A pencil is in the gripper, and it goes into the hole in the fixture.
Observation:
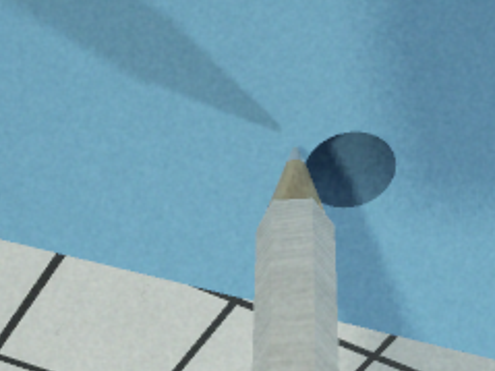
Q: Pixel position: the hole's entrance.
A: (349, 170)

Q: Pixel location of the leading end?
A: (295, 150)

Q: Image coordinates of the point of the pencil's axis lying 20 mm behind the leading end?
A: (295, 270)

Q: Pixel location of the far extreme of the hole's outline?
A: (357, 206)

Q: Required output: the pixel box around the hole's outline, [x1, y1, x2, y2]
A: [303, 131, 395, 207]

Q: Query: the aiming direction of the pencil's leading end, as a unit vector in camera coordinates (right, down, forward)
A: [-0.04, -0.75, 0.66]

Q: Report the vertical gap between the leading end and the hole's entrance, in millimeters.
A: 2.0

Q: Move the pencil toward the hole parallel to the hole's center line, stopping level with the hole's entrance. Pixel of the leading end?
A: (292, 138)

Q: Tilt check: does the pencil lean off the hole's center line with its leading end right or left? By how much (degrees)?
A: 7 degrees right

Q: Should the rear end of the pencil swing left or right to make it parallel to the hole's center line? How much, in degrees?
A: 7 degrees right

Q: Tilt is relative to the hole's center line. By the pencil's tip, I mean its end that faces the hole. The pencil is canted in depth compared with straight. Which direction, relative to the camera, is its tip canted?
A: Away from the camera

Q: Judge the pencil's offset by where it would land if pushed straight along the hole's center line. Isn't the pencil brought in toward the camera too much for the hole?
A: Yes

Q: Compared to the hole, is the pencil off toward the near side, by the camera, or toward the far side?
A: Toward the near side, 6.1 mm.
